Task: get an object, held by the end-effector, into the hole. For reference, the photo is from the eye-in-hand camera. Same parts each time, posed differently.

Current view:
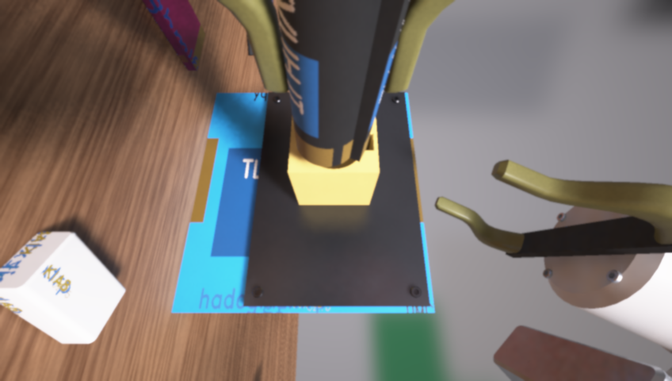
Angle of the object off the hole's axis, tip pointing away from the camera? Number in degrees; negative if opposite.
0

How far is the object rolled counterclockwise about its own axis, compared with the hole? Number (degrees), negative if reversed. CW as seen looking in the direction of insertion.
-25

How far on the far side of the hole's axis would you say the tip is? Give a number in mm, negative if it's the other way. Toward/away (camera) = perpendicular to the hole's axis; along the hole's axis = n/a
-3.6
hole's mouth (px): (333, 141)
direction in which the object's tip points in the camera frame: [-0.06, 0.38, 0.92]

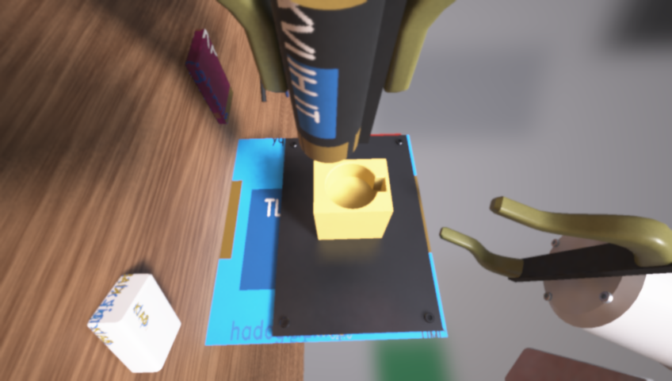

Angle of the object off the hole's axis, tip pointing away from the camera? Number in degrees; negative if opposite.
9

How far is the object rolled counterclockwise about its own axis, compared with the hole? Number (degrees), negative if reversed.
-2

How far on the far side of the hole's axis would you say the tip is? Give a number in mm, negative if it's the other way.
3.1
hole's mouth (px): (351, 184)
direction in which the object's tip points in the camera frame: [-0.02, 0.33, 0.94]

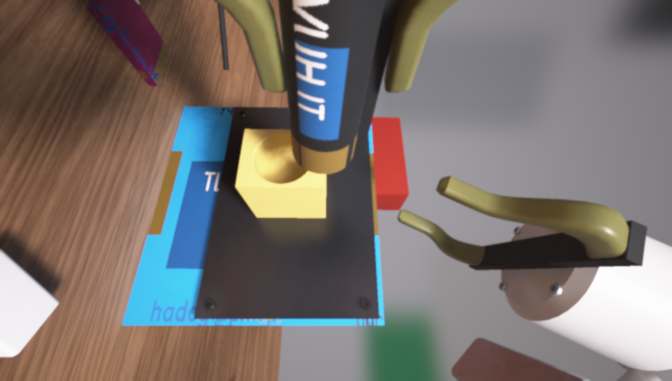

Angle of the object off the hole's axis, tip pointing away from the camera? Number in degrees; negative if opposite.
-5

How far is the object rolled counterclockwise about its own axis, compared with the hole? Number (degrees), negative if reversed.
9

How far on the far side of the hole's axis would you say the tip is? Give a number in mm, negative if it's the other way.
-7.1
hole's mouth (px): (282, 157)
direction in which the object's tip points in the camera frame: [-0.07, 0.51, 0.86]

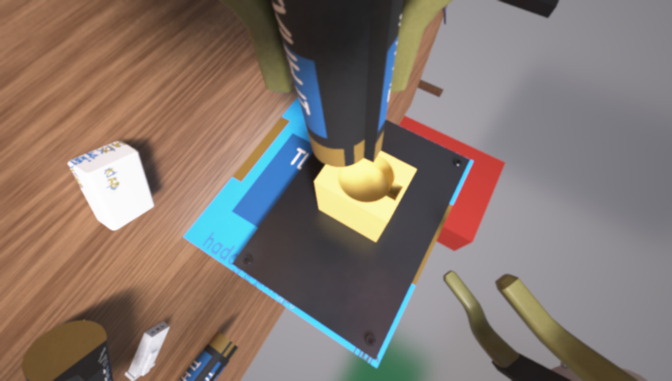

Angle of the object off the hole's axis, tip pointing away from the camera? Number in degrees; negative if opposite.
0

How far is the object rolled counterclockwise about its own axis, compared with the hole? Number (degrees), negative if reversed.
2

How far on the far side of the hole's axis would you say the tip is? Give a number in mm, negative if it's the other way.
3.1
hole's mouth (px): (366, 175)
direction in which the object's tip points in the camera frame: [0.07, 0.39, 0.92]

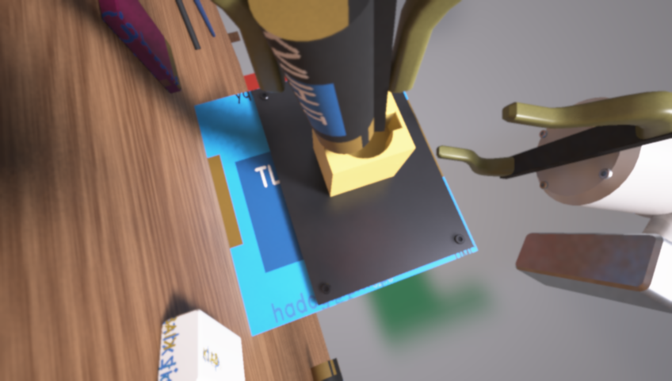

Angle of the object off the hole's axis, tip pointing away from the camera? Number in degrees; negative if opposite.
6

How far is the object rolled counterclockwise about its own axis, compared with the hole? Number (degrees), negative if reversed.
-19

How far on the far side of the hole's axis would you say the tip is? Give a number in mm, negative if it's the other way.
-3.5
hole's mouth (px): (362, 130)
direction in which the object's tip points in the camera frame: [0.13, 0.19, 0.97]

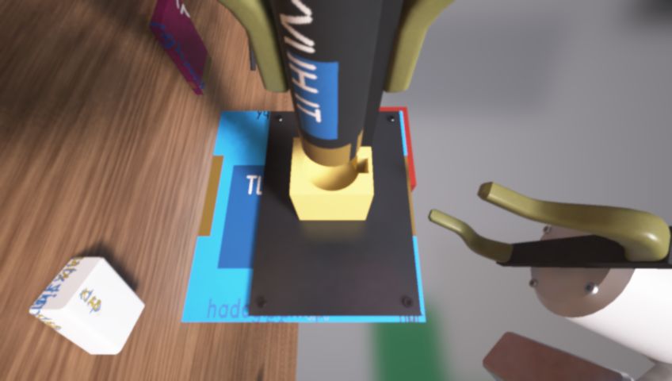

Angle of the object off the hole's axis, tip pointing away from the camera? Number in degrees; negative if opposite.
0

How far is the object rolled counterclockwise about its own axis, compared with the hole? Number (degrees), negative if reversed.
0

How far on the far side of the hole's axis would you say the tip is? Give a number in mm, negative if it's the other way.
0.0
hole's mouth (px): (331, 164)
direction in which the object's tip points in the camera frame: [0.00, 0.39, 0.92]

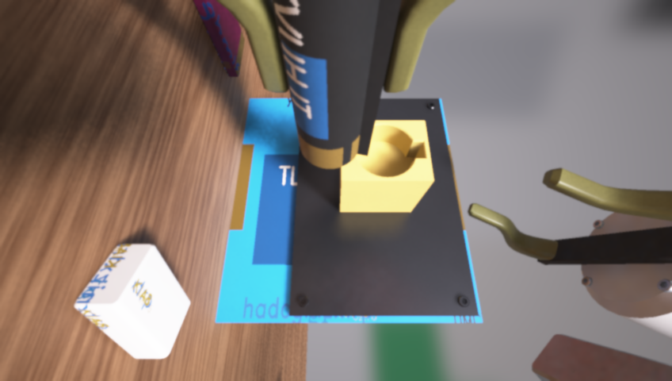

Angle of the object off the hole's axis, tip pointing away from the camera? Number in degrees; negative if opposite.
-1

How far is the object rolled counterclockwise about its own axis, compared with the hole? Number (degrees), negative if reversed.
-13

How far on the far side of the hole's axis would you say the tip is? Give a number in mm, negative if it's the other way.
-4.5
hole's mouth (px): (385, 149)
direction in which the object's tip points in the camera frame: [-0.01, 0.41, 0.91]

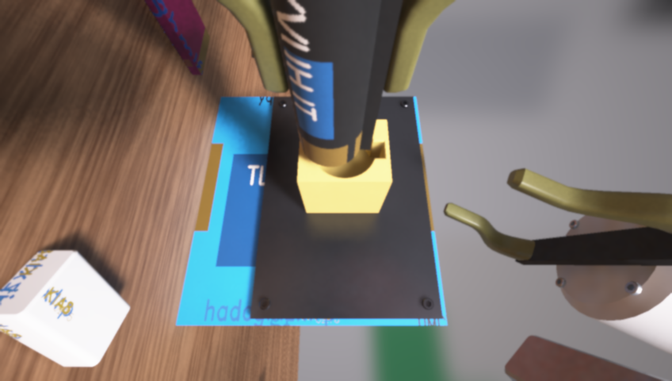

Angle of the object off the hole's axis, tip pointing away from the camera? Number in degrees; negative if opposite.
0

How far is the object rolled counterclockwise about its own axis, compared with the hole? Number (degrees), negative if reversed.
-5

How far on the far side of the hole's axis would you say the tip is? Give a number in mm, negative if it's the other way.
0.7
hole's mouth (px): (344, 149)
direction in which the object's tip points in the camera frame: [0.00, 0.39, 0.92]
